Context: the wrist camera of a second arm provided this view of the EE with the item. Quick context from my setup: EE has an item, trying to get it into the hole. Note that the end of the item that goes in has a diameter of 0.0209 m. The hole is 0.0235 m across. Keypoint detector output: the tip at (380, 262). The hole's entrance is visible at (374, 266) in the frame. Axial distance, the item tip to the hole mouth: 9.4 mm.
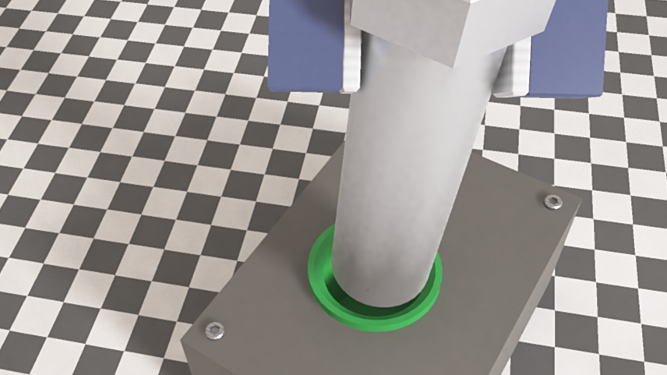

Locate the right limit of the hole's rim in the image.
(426, 270)
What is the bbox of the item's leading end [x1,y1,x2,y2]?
[331, 221, 429, 306]
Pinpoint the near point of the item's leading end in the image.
(377, 306)
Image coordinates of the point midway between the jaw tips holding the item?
(429, 94)
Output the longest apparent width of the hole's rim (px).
104 px
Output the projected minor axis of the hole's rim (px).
86 px
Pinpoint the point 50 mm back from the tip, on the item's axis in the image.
(416, 104)
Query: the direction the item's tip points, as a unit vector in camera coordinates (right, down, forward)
[-0.03, 0.58, 0.81]
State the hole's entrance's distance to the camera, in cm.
17.2 cm
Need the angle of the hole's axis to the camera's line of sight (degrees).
34°
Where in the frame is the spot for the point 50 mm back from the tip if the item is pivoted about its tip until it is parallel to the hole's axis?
(392, 89)
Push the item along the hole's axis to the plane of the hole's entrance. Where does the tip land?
(378, 286)
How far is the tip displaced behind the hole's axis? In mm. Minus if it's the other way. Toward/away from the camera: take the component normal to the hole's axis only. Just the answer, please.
-5
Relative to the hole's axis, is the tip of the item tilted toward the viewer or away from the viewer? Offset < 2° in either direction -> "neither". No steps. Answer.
Away
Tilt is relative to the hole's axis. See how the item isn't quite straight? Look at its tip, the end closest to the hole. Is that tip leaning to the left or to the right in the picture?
Left
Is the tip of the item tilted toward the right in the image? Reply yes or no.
no
